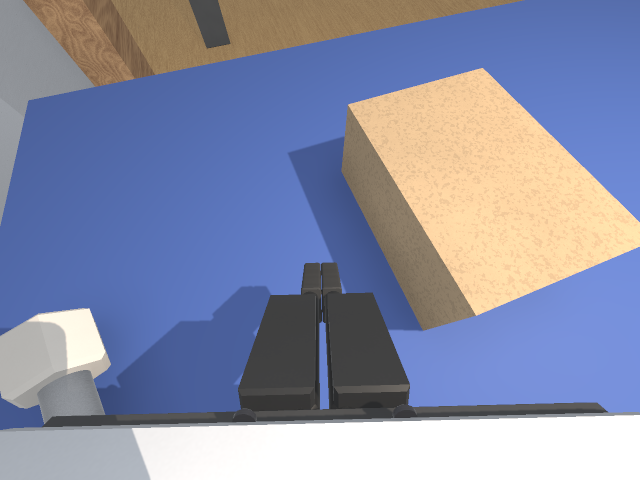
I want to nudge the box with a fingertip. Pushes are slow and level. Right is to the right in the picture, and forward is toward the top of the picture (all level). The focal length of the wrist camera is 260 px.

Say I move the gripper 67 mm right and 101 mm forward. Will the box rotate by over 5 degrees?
Yes

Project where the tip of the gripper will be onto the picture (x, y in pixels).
(414, 138)

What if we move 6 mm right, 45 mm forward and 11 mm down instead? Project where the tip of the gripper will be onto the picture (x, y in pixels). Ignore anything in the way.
(330, 216)

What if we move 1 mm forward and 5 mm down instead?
(321, 278)

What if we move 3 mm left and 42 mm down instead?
(317, 294)

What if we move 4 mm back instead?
(321, 283)
